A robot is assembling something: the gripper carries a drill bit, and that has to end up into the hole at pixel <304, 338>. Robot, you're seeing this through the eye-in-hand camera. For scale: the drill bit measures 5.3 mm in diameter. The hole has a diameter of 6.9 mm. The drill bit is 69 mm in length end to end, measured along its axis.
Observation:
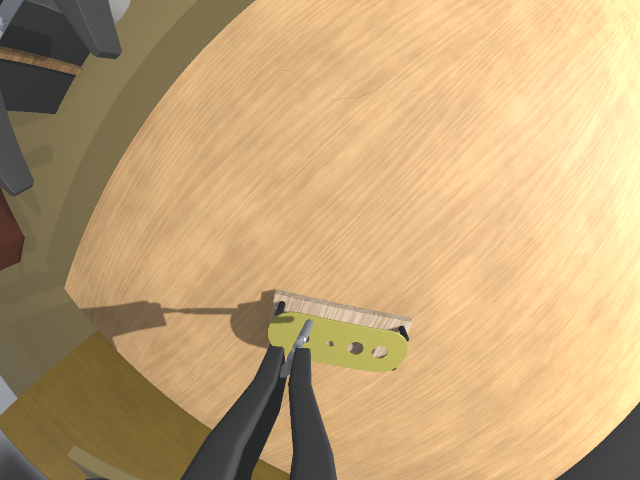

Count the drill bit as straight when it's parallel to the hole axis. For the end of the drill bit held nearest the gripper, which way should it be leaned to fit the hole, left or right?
right
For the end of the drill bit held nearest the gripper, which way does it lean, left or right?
left
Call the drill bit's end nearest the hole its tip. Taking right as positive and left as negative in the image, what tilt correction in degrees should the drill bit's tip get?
-6°
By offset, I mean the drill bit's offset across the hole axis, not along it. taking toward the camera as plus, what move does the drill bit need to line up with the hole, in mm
-19.1 mm
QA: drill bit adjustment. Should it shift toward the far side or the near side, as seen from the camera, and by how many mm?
Far side, 19.1 mm
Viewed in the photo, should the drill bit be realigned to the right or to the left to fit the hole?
Left
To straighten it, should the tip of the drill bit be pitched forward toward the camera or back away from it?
The tip should be pitched forward toward the camera.
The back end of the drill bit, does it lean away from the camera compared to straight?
No
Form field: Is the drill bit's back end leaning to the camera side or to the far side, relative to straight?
The back end leans 12° to the camera side.
